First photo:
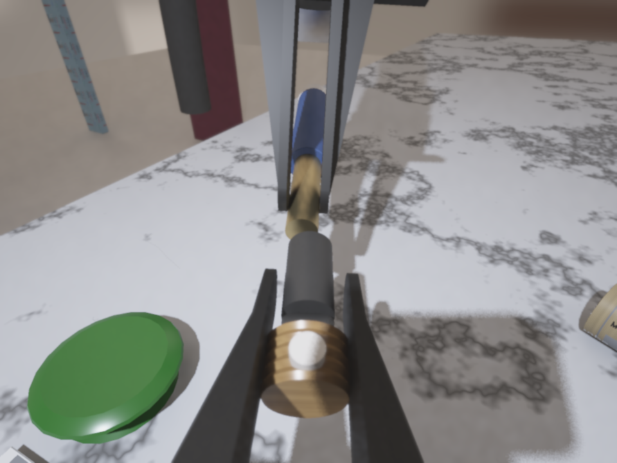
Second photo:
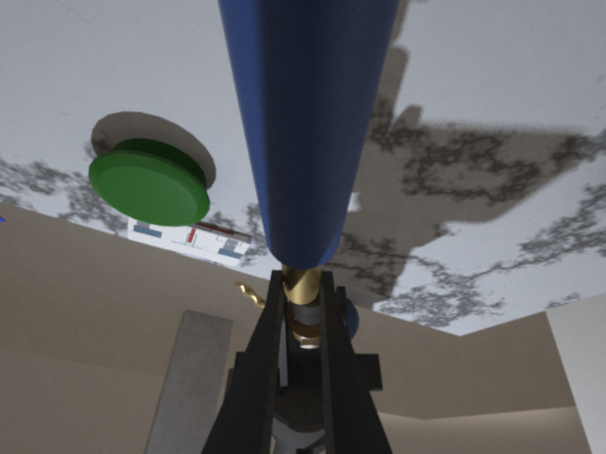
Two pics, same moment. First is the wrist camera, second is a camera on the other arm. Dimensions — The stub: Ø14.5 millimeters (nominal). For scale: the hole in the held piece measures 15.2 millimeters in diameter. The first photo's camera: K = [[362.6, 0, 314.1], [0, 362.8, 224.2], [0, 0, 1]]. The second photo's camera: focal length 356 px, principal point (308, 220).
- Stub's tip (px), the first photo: (301, 231)
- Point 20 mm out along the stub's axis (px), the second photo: (301, 299)

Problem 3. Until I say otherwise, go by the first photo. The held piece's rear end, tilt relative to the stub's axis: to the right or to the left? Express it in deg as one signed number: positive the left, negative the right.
-1

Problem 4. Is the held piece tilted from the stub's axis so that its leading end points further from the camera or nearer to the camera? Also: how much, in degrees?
Further, 1 degree
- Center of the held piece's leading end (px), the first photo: (310, 247)
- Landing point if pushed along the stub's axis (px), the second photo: (311, 281)
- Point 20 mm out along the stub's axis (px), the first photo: (298, 266)
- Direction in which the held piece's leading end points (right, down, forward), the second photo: [0.00, -0.48, -0.88]
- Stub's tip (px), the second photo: (301, 287)
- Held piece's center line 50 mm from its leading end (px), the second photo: (310, 314)
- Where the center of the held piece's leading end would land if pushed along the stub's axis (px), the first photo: (310, 236)
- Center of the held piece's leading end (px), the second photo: (311, 286)

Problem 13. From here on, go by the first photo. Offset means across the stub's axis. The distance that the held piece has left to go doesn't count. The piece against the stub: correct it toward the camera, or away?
toward the camera
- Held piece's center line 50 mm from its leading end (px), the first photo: (306, 357)

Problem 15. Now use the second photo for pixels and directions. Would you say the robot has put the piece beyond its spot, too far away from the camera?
Yes

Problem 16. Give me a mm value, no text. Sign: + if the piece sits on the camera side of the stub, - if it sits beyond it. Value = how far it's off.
-2.7
